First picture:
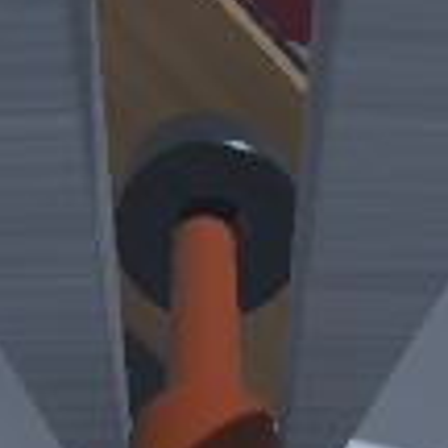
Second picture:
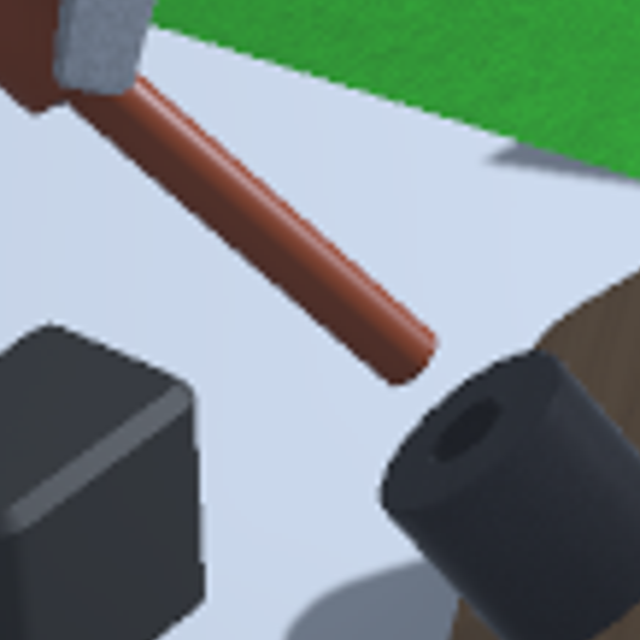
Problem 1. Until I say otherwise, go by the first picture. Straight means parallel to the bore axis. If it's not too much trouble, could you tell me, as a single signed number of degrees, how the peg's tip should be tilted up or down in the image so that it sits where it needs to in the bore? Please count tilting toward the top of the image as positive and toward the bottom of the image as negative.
-7°
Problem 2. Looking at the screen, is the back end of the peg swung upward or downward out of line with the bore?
downward
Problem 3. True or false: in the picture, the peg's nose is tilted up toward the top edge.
True
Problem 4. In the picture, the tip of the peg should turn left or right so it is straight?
left
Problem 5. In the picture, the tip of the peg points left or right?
right
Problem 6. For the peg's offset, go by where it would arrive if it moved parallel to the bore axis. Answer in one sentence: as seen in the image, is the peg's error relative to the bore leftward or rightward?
Its error is leftward.
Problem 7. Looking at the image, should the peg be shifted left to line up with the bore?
No
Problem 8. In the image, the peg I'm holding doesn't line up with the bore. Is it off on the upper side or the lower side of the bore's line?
upper
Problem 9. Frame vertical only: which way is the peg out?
Toward the top
